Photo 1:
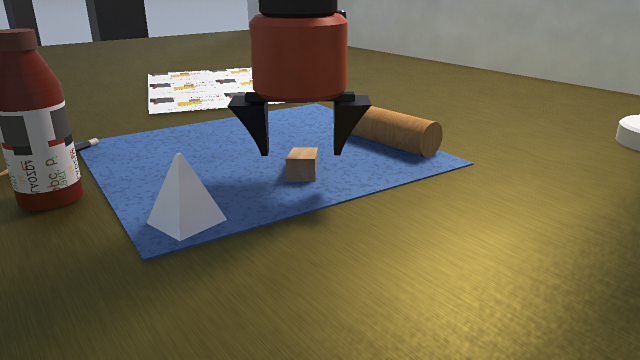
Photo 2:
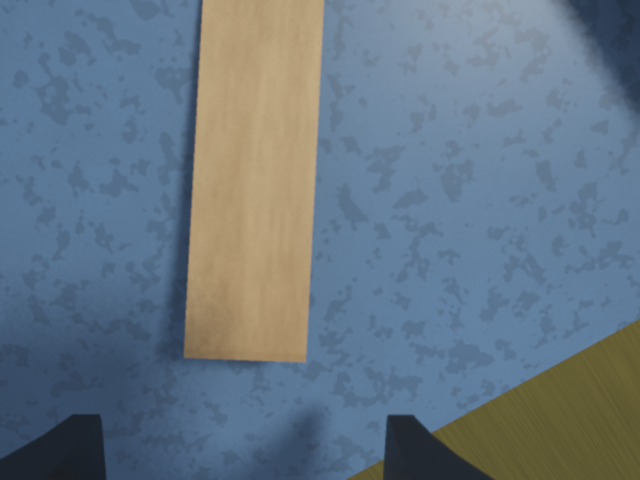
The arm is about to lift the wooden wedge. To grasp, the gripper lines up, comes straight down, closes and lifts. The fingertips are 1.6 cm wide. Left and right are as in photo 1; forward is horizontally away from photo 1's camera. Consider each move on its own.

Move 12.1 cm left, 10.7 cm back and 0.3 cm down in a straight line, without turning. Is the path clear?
No.

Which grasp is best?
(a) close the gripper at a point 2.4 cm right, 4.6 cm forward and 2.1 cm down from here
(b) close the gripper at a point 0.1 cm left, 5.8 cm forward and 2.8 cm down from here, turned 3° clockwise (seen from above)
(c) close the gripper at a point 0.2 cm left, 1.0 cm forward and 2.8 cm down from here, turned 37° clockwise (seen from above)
(b)

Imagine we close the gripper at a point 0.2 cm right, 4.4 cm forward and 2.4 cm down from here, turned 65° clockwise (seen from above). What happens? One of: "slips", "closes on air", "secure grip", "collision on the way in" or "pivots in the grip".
collision on the way in
